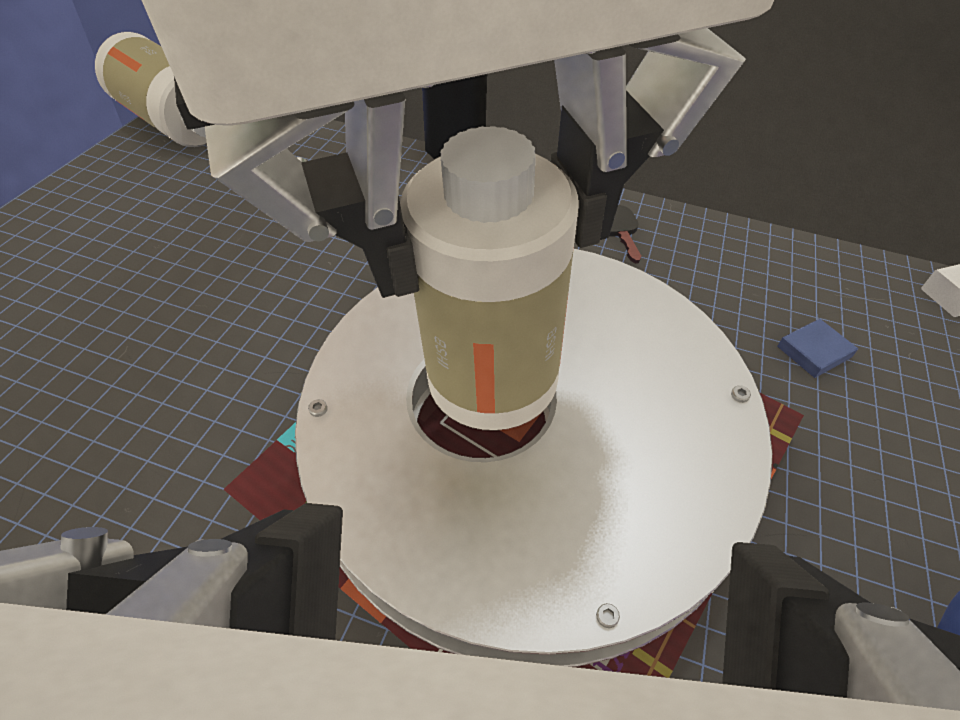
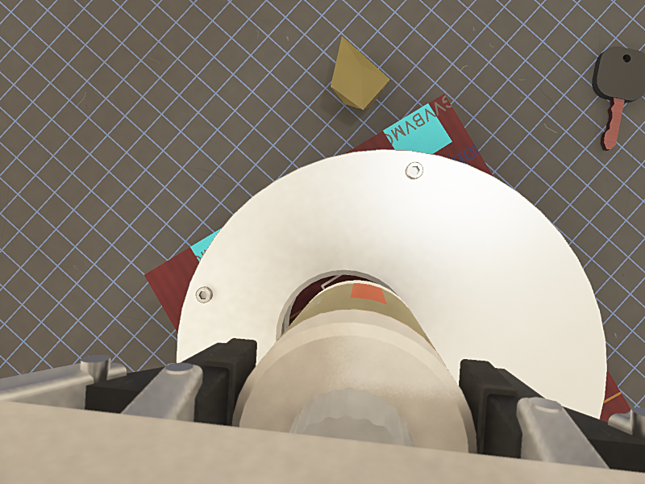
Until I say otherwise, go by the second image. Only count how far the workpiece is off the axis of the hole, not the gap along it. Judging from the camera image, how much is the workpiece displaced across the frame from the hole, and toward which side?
5.1 mm toward the right
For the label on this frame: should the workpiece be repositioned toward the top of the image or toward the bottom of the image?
Bottom
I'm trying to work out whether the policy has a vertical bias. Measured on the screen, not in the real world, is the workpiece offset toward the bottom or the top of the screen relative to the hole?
Top
